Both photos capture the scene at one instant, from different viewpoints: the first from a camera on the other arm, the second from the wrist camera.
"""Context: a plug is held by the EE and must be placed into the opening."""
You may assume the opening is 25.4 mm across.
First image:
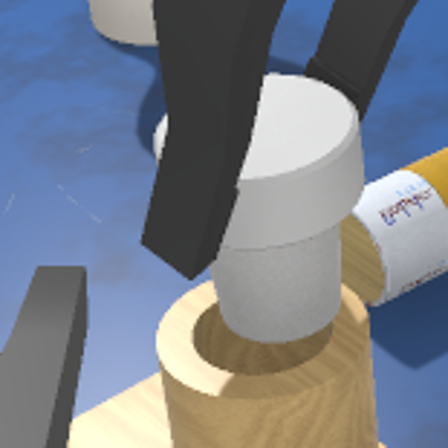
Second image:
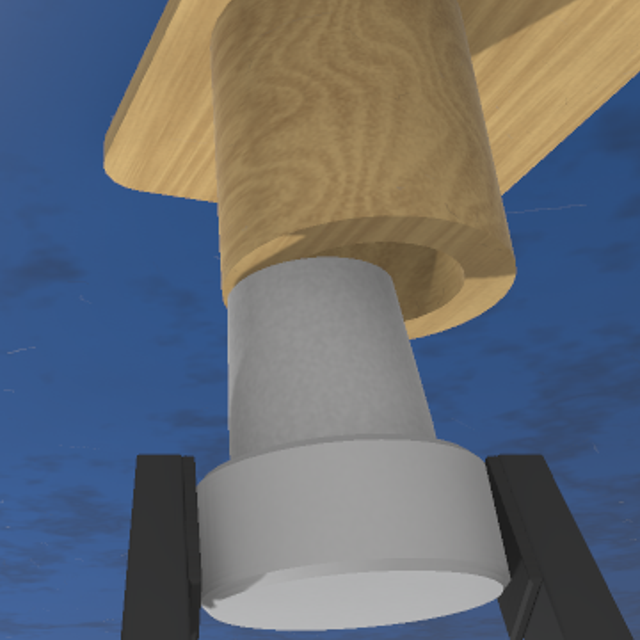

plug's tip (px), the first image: (281, 303)
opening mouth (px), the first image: (262, 329)
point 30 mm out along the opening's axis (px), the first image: (245, 187)
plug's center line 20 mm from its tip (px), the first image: (268, 213)
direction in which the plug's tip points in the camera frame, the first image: [0.12, 0.83, 0.54]
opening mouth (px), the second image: (366, 288)
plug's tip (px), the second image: (309, 296)
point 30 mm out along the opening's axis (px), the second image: (396, 519)
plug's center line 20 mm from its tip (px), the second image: (331, 443)
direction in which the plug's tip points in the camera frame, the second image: [-0.04, -0.84, 0.54]
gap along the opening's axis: 0.6 mm
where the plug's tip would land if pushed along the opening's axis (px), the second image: (309, 291)
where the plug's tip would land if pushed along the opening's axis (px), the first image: (281, 306)
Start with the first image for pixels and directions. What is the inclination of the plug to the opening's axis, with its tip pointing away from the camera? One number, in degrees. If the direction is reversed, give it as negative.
2
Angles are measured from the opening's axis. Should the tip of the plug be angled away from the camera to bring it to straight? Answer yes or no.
no
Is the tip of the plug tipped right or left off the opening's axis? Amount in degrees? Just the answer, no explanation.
2° right
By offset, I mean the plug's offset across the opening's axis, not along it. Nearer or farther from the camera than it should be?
farther
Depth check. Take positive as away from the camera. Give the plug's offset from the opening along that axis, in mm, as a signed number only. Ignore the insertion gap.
+6.4
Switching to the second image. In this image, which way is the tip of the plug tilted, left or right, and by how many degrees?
Left, 2 degrees
